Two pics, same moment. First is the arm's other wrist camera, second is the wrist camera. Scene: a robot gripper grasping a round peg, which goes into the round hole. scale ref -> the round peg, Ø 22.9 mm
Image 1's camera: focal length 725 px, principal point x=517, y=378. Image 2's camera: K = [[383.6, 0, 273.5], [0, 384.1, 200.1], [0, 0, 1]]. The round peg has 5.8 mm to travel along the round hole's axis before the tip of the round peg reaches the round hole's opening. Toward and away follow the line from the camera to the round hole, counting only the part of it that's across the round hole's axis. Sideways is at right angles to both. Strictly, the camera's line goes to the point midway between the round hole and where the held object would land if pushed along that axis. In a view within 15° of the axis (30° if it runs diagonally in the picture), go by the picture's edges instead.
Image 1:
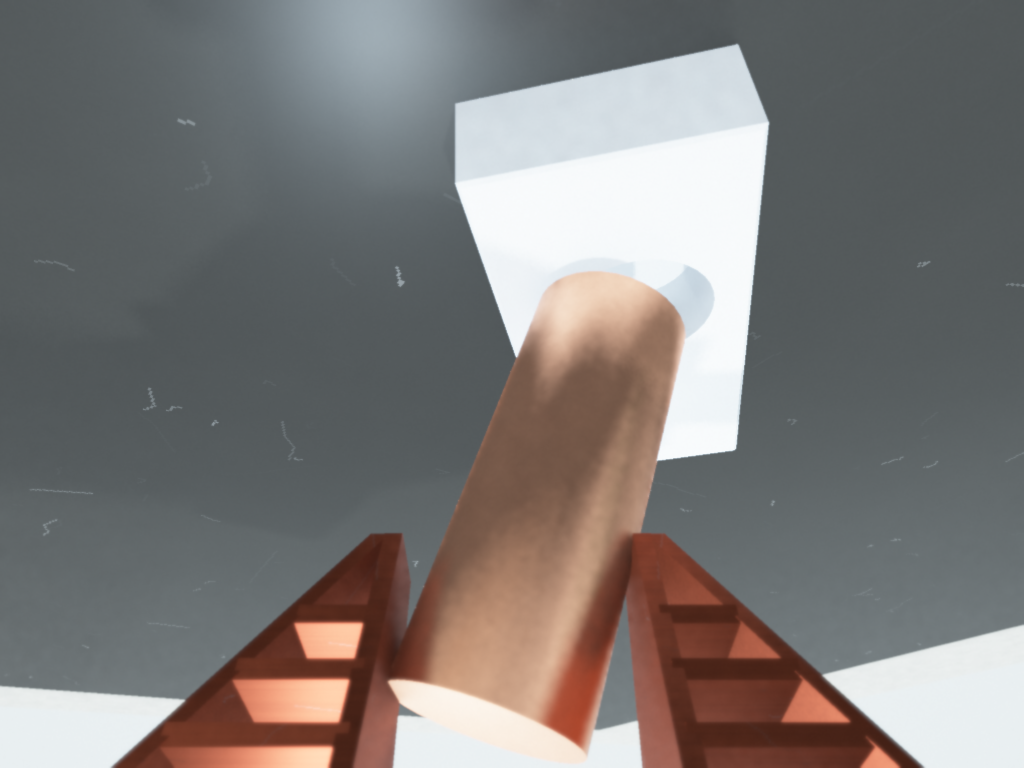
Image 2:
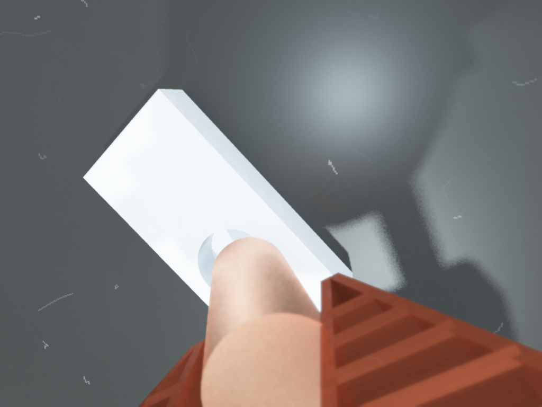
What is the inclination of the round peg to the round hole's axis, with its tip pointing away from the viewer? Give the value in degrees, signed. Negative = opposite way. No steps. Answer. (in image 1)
6
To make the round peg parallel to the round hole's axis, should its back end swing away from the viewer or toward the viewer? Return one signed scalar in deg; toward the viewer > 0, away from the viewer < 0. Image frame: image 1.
-6
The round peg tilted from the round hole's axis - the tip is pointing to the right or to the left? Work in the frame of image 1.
right
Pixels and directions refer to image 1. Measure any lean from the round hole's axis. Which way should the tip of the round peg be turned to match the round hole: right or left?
Left
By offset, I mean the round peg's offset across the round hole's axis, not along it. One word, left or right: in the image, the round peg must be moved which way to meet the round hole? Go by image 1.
right
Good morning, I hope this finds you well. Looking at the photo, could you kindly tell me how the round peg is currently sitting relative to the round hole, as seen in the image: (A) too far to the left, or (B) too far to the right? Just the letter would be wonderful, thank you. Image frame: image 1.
A
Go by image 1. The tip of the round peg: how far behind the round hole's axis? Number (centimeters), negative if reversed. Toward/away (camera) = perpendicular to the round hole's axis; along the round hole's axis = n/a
-0.5
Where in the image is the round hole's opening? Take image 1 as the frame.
x=639, y=311
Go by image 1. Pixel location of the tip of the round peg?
x=609, y=326
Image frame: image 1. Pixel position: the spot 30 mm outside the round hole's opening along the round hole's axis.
x=670, y=479
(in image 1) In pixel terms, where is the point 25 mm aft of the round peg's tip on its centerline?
x=565, y=464
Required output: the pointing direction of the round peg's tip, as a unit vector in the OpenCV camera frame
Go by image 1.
[0.30, -0.77, 0.56]
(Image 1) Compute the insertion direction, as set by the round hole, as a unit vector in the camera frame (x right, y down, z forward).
[-0.05, -0.82, 0.57]
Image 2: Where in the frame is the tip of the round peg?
x=250, y=274
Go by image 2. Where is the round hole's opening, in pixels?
x=233, y=264
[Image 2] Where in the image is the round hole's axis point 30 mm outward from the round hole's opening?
x=198, y=316
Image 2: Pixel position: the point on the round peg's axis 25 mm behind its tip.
x=257, y=305
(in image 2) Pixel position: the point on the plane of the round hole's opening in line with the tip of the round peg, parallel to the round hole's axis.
x=254, y=266
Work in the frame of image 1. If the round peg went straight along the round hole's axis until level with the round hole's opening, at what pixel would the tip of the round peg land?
x=605, y=297
